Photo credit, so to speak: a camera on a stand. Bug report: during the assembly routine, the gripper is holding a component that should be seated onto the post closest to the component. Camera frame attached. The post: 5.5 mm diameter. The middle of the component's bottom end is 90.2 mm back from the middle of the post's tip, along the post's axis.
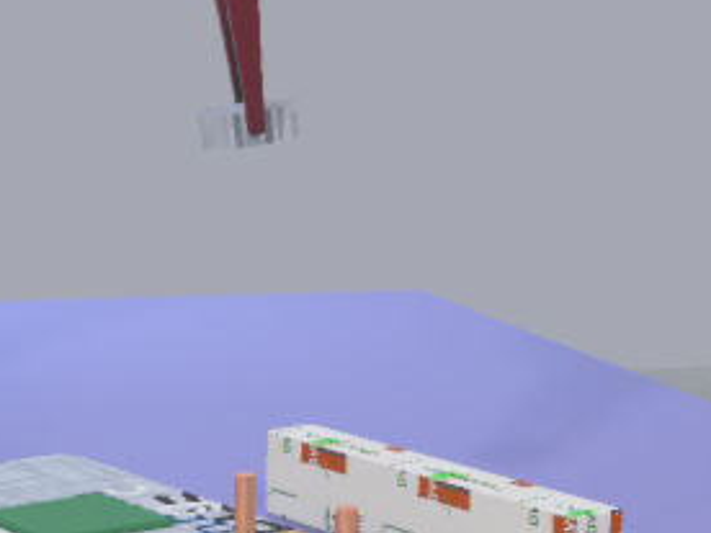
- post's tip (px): (245, 474)
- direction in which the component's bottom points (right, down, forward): [0.13, 0.98, 0.14]

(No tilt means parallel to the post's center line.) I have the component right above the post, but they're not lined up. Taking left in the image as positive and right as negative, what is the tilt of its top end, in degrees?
8°

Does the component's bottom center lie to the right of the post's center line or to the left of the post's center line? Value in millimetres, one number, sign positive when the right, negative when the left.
+0.3

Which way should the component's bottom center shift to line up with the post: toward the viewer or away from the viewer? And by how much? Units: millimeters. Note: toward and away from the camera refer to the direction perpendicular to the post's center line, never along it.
Hard to tell from this view: somewhere between 1.0 mm away and 14.0 mm away. A closer look or another angle would help.
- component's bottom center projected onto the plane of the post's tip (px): (246, 477)

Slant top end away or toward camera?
away
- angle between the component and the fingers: 0°
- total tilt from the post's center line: 9°
